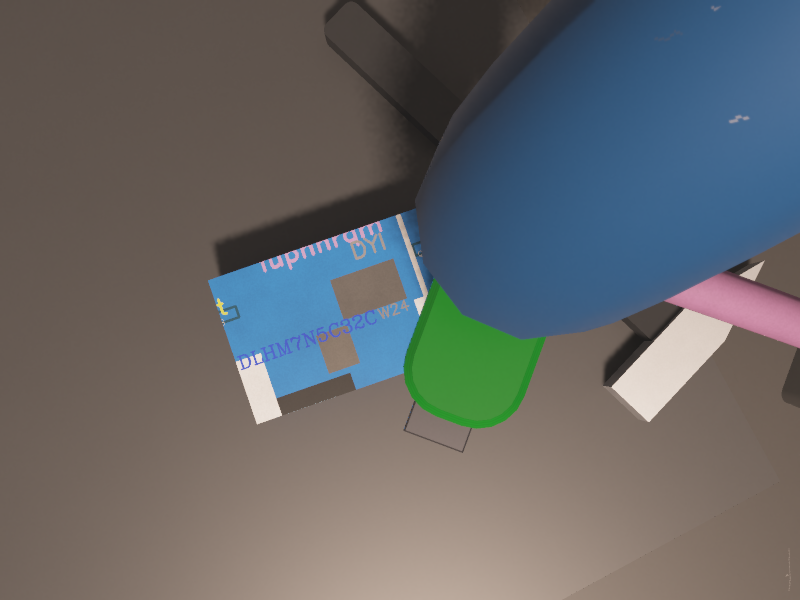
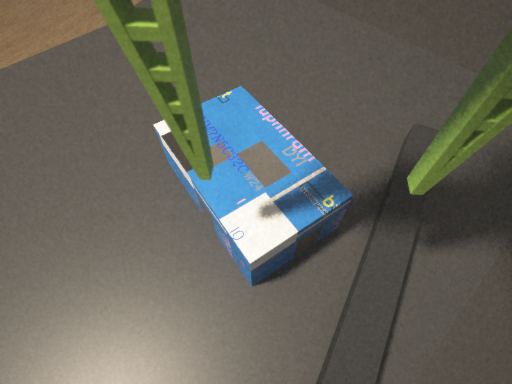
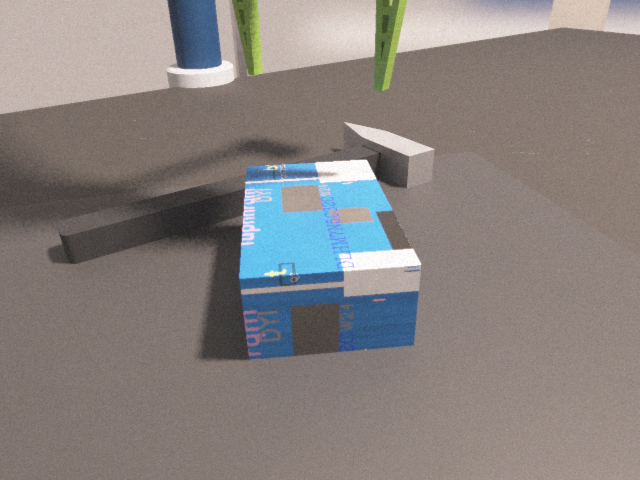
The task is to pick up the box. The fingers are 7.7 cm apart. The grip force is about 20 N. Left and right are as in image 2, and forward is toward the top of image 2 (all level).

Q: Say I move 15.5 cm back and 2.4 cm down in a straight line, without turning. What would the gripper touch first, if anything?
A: Nothing
